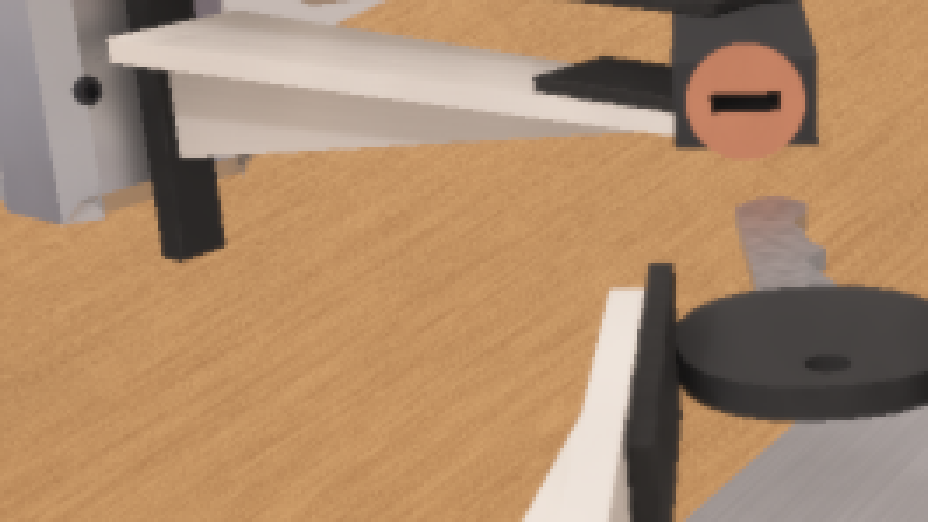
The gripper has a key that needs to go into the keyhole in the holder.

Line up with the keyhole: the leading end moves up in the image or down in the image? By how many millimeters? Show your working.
Leading end at (771, 206), keyhole at (745, 102)
Gap along the axis ≈ 24.3 mm
Pushed straight in, it lands at (762, 148)
Its miss has a component of 46.6 px down in the image
Scale that way ≈ 8.14 px/mm
Offset = 46.6 / 8.14 = 5.7 mm
Answer: Up, 5.7 mm
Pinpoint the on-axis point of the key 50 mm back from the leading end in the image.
(826, 374)
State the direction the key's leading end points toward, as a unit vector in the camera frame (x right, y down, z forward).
[-0.10, -0.36, 0.93]
